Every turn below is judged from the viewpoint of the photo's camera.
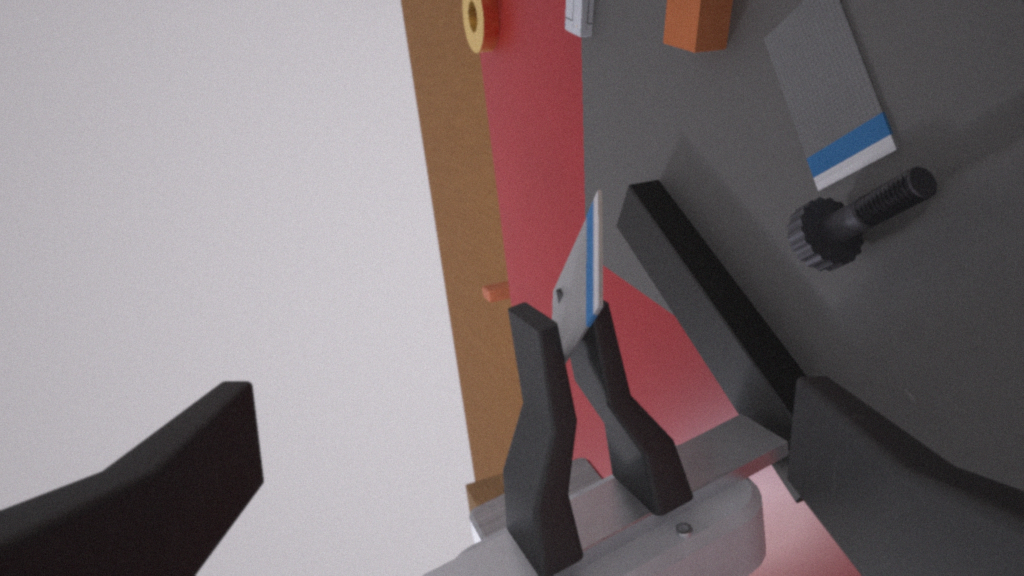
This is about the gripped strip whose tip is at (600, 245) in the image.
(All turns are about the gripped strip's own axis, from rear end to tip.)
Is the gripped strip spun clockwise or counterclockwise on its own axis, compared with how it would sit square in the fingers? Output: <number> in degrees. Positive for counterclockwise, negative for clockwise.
-29

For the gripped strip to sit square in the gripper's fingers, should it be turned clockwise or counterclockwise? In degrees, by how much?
counterclockwise, 29°
